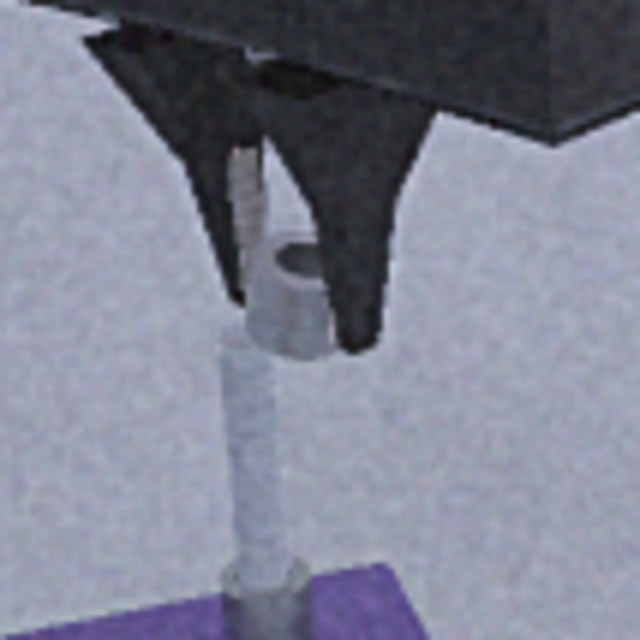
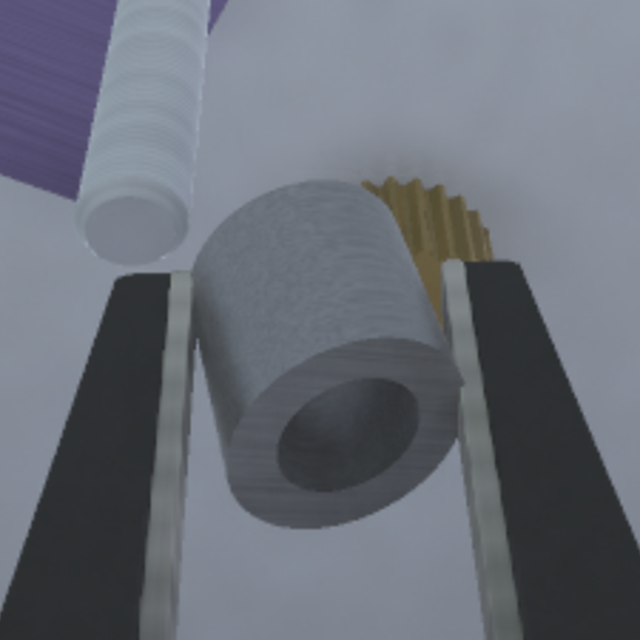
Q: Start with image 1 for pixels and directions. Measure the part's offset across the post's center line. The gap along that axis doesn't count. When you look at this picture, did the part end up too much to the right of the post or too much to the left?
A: right
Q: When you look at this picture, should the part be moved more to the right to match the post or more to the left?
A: left
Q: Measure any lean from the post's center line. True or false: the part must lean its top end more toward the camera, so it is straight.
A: False
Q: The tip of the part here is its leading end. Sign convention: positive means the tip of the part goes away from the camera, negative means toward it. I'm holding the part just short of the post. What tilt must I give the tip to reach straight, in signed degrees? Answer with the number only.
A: -11
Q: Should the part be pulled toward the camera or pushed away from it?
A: pushed
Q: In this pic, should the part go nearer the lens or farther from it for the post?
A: Farther
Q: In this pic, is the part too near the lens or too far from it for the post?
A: Too near
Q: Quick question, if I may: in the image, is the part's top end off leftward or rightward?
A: It is off 9° rightward.
